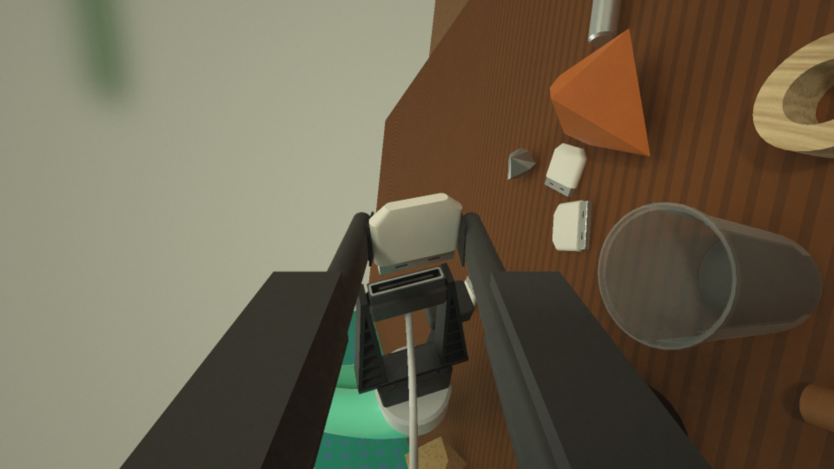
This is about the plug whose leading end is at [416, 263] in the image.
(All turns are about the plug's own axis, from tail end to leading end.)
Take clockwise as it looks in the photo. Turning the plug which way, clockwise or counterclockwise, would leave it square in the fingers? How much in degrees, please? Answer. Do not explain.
Clockwise, 17 deg
